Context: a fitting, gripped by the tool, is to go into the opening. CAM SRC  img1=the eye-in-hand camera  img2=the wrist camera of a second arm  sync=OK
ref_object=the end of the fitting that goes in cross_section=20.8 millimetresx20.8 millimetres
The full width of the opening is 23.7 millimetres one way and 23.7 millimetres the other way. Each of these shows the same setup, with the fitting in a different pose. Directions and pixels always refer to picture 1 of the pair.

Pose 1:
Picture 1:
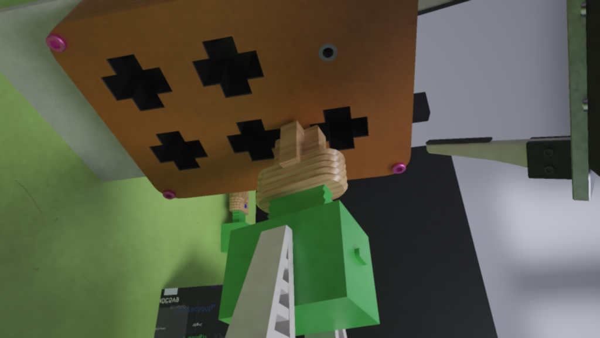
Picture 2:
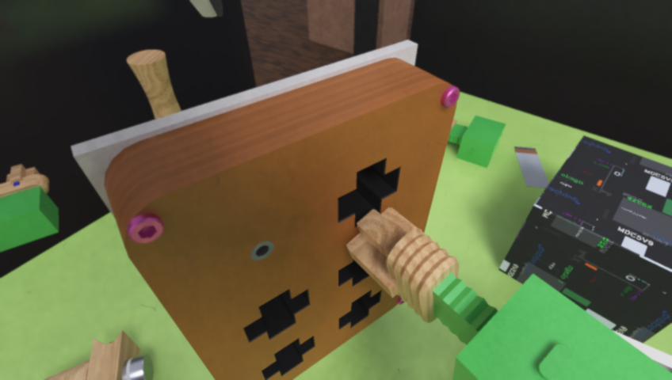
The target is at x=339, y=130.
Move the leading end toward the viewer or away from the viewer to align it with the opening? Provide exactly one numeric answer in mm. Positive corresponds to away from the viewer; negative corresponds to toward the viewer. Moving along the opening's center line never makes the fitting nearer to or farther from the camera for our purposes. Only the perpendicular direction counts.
-3
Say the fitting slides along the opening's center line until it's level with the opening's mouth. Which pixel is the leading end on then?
x=300, y=136

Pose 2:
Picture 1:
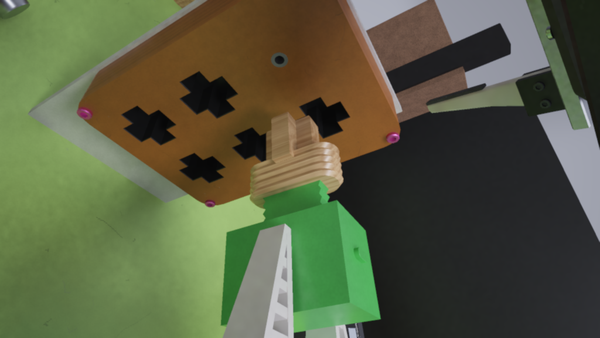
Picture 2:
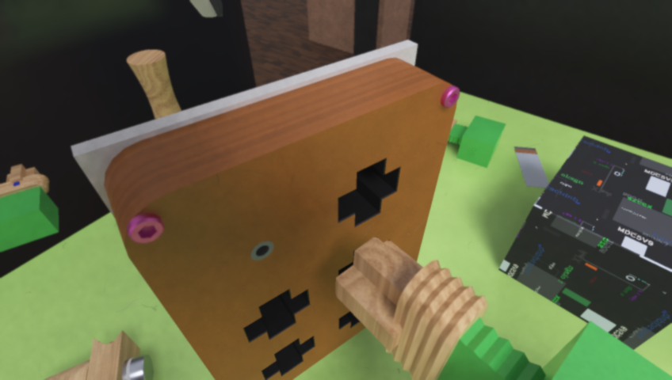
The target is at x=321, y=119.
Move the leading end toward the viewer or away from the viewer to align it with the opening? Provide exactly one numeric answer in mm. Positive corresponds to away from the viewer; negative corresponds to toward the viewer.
+10
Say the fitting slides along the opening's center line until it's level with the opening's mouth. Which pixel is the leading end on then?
x=292, y=104

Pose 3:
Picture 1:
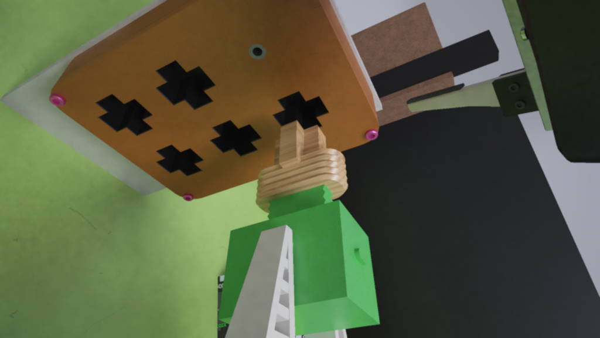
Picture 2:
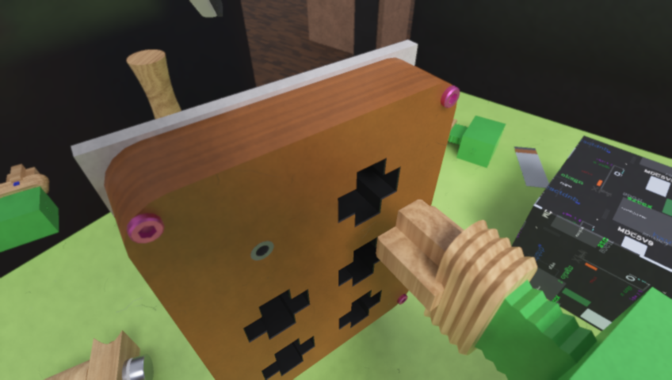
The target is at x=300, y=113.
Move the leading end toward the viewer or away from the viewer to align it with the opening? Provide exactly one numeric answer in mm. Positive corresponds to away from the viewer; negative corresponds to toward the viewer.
+1
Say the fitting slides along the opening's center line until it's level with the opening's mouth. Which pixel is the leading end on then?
x=300, y=112

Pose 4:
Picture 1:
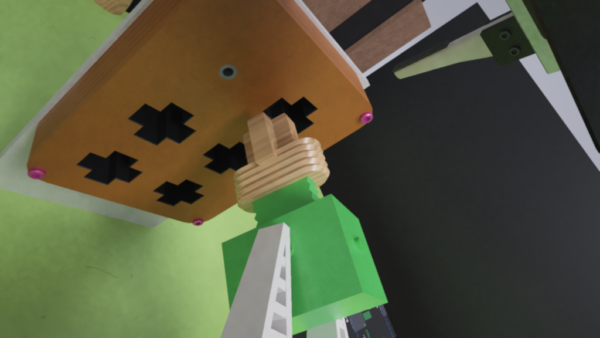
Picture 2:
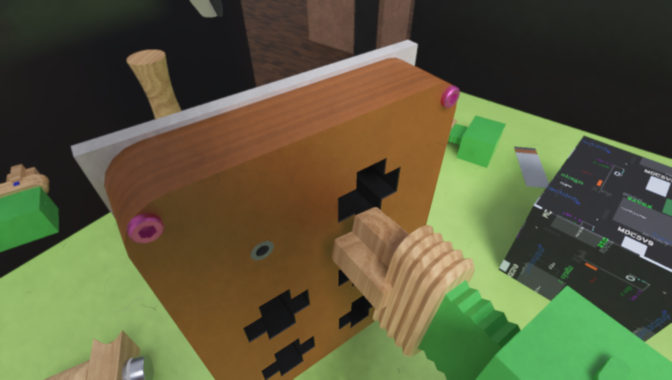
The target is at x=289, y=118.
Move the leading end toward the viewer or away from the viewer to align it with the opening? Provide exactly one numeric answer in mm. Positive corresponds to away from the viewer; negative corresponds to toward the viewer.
+5
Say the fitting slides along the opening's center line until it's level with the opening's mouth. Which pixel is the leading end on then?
x=265, y=115

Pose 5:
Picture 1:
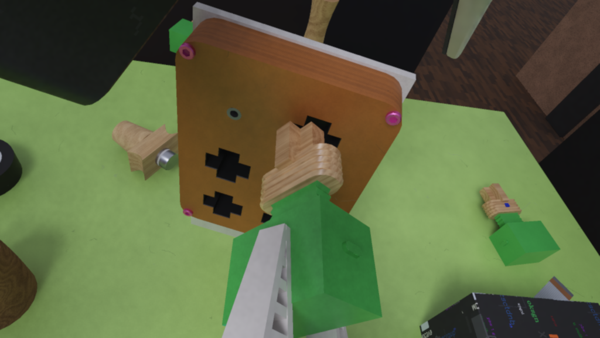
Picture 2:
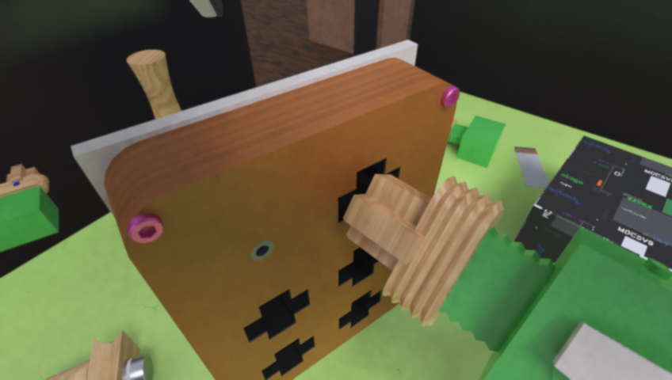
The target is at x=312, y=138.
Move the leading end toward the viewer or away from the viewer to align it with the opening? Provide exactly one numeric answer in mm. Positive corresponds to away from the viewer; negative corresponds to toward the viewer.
+4
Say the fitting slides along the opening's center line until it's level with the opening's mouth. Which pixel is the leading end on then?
x=302, y=129

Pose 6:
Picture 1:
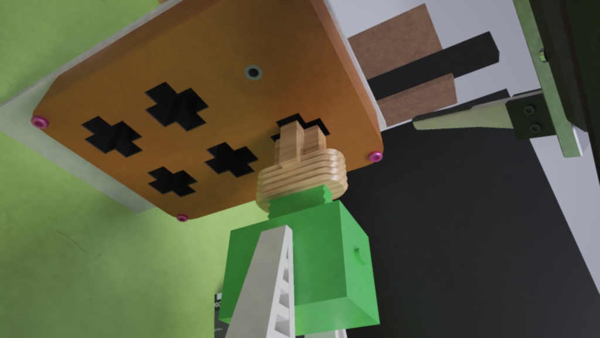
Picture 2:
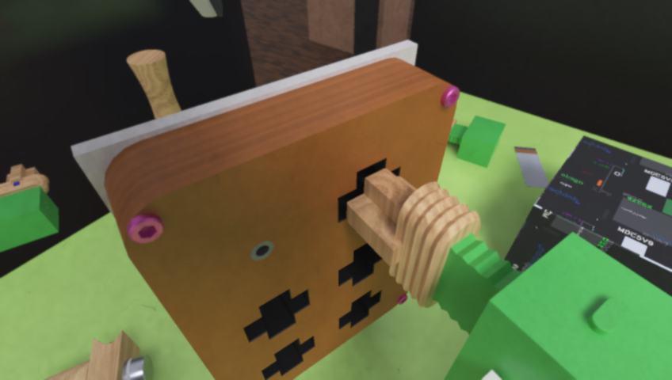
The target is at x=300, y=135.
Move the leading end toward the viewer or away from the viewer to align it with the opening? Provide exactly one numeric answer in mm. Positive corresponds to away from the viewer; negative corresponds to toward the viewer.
0
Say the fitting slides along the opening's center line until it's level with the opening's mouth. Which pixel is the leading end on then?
x=300, y=135
